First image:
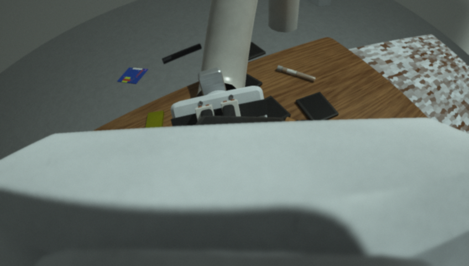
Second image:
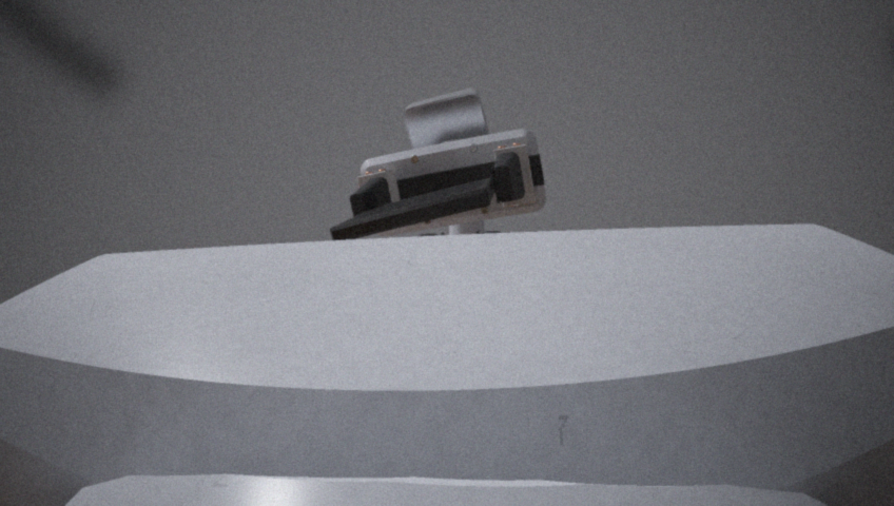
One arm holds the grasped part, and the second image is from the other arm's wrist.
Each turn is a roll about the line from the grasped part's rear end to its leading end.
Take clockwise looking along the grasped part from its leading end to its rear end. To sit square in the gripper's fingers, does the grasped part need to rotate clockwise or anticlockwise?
clockwise
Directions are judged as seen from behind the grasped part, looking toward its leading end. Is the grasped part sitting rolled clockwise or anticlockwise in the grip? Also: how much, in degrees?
clockwise, 4.0 deg
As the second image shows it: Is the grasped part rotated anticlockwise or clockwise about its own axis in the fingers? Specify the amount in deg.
anticlockwise, 4.0 deg
